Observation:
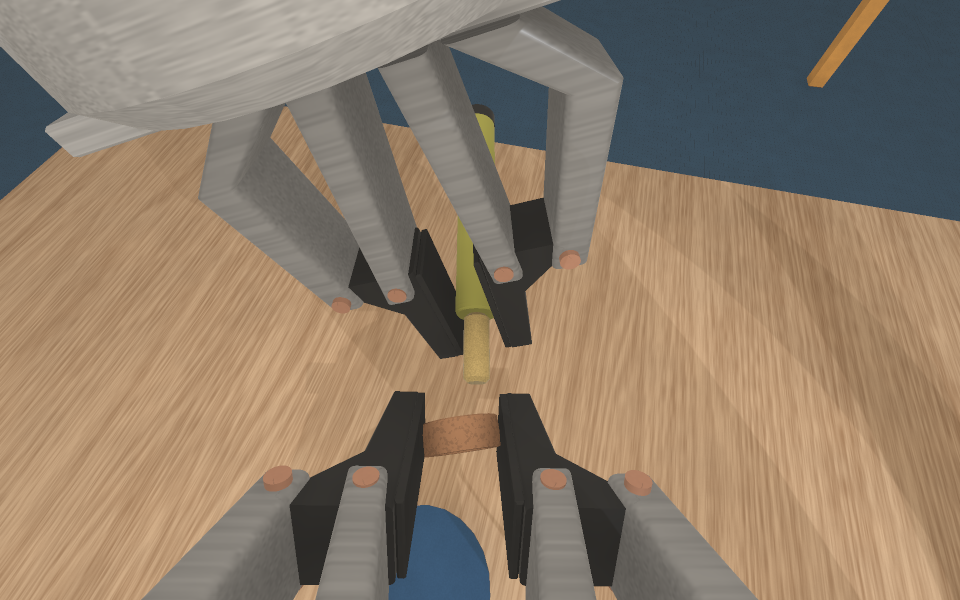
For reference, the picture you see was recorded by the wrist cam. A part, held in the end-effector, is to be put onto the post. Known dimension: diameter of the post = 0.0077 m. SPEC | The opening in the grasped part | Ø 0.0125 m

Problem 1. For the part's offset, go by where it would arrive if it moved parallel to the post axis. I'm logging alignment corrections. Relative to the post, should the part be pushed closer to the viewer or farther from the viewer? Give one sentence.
It should be pushed farther from the viewer.
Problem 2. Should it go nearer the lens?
No
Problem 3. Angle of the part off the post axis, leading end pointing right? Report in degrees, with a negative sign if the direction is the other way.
-8
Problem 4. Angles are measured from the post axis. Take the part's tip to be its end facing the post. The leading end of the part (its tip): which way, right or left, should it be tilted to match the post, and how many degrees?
Right, 8°
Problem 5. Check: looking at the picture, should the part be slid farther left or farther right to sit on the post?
Farther right
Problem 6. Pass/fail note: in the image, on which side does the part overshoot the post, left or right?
Left
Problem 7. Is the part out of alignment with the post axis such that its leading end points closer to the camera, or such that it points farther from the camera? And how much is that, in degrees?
0°
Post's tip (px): [476, 382]
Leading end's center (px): [459, 420]
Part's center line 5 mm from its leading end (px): [462, 440]
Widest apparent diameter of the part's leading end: 76 px
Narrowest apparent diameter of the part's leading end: 8 px
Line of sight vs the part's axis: 84°
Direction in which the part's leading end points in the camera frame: [-0.14, -0.91, 0.38]
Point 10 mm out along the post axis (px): [476, 419]
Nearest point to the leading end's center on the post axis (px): [476, 423]
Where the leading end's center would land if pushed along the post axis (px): [460, 377]
